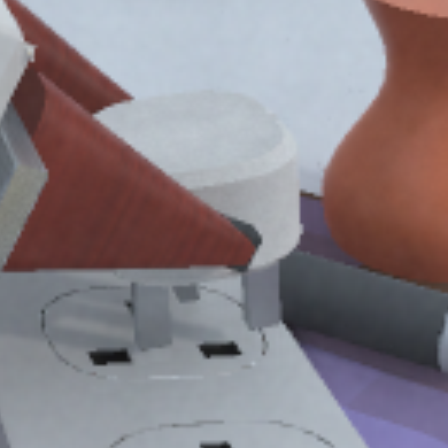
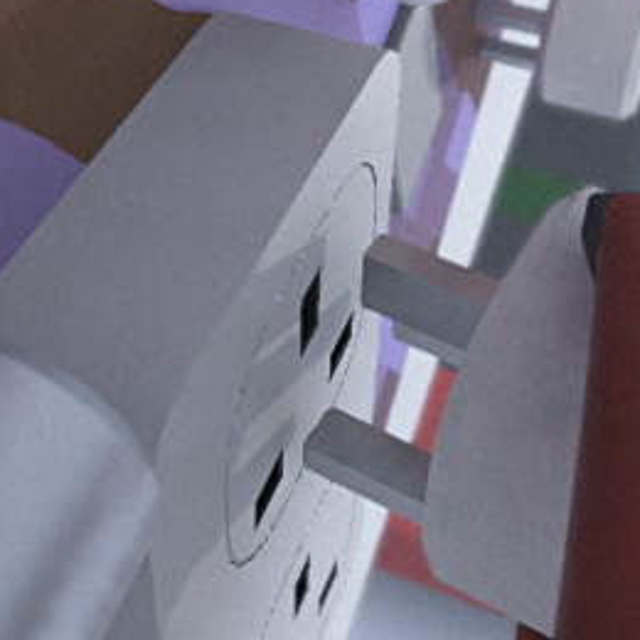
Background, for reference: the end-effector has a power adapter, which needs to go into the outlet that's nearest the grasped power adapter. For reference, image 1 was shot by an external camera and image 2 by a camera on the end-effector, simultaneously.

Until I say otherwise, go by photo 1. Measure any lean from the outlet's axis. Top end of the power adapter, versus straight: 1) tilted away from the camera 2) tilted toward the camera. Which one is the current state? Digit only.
2
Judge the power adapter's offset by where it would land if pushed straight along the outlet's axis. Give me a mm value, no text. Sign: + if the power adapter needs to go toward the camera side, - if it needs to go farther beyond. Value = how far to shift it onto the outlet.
2.7
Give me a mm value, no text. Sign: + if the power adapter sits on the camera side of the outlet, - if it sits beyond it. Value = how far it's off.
-2.7
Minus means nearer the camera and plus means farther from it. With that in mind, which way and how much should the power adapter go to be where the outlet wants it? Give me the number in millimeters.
-2.7 mm
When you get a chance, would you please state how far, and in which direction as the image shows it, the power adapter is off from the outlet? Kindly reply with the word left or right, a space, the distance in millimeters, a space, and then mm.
right 8.0 mm
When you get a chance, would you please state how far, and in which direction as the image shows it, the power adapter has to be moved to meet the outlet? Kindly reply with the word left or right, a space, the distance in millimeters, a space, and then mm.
left 8.0 mm
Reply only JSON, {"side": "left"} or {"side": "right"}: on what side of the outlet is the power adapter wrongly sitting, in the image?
{"side": "right"}
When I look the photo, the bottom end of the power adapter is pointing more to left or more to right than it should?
right
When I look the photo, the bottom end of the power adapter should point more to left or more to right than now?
left
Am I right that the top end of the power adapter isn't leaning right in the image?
Yes
